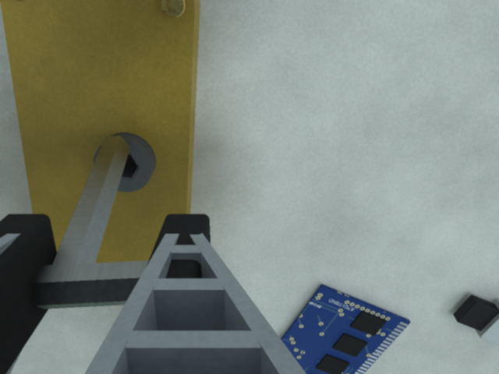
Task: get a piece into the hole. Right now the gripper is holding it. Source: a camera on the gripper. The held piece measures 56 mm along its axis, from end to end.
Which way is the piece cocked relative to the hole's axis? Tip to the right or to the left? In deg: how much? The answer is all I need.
Left, 4°
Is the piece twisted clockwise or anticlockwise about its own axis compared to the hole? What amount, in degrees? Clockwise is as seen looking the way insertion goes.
Anticlockwise, 6°
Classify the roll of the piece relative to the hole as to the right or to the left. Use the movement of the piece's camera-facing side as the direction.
Left
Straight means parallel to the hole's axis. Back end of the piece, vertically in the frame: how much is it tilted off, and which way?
9°, down
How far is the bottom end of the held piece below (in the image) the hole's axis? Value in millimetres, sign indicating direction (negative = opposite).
-7.5
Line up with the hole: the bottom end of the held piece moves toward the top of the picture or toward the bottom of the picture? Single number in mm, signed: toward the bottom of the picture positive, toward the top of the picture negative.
7.5
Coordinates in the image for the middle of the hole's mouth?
(122, 166)
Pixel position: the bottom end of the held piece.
(115, 146)
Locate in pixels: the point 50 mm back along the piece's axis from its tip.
(67, 281)
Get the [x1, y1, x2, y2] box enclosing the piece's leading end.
[103, 136, 128, 155]
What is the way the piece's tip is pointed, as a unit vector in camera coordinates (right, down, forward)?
[-0.07, -0.59, 0.80]
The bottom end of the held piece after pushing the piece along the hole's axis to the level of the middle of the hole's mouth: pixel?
(118, 143)
